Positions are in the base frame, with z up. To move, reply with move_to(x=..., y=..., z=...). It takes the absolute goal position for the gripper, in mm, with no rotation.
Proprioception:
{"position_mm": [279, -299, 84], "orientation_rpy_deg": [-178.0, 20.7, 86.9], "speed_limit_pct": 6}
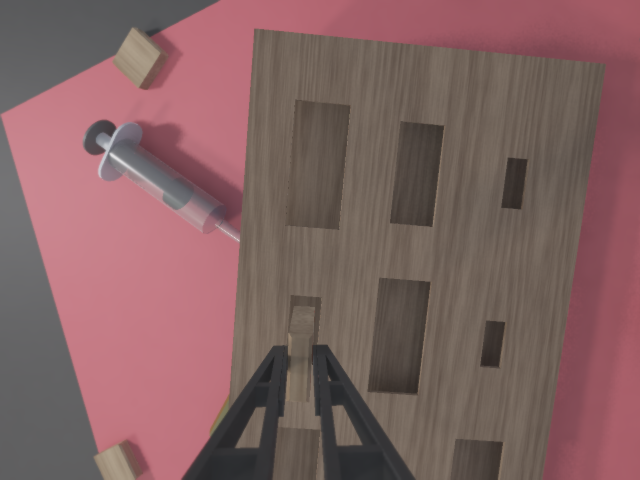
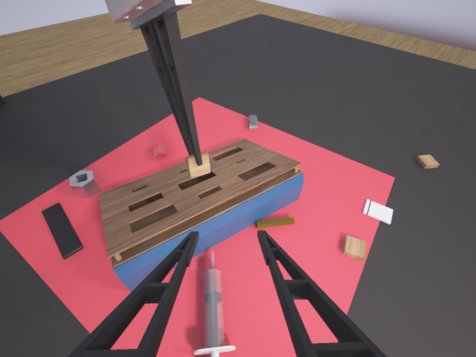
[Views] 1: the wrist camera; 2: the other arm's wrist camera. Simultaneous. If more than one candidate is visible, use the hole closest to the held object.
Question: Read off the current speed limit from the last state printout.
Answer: 6%
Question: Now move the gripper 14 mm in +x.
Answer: move_to(x=293, y=-299, z=84)
